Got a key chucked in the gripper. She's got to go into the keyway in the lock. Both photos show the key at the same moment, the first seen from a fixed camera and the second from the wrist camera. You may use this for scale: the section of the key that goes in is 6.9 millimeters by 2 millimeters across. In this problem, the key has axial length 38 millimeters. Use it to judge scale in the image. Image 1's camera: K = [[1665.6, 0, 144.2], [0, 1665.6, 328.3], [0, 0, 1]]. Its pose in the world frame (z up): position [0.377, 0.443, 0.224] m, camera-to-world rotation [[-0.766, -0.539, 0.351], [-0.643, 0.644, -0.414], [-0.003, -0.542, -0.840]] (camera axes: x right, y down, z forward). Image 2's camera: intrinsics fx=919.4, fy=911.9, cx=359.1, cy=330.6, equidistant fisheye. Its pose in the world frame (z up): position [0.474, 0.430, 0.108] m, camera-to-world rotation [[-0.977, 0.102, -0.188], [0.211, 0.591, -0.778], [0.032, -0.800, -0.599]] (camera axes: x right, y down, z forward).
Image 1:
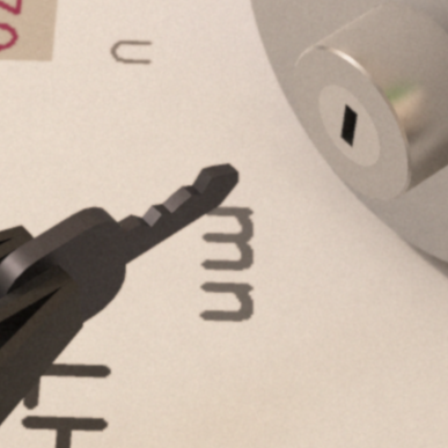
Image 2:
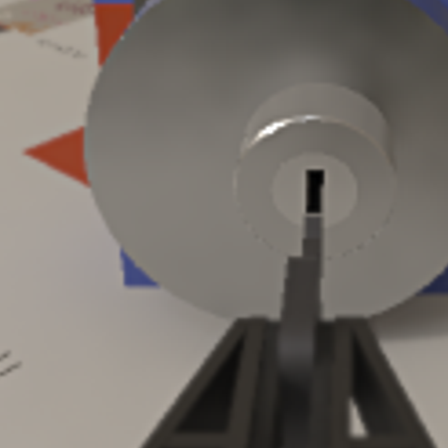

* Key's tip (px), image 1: (234, 172)
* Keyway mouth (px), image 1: (349, 125)
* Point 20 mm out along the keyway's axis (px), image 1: (239, 195)
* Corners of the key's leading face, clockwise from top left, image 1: (229, 163), (239, 172), (238, 182), (229, 173)
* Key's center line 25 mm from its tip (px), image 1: (82, 267)
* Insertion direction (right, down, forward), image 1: [0.79, -0.52, 0.33]
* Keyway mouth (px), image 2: (314, 191)
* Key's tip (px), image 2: (314, 221)
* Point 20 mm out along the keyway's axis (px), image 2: (308, 262)
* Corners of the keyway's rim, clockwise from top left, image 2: (306, 169), (323, 170), (322, 213), (306, 212)
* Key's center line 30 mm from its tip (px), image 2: (302, 373)
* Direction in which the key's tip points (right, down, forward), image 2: [0.00, -0.60, 0.80]
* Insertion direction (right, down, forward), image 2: [0.00, -0.60, 0.80]
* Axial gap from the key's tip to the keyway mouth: 22.1 mm
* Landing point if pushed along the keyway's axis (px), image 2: (321, 146)
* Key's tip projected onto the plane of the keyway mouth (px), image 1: (359, 94)

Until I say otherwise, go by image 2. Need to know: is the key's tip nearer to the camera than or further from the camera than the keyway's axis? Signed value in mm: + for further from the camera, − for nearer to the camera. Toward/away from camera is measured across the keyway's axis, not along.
-7.6

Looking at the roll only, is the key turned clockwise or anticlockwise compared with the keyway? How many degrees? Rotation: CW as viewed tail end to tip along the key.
Anticlockwise, 1.8 degrees

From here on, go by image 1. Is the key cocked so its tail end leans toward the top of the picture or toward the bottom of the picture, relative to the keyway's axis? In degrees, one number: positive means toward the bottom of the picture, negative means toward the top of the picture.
0.0
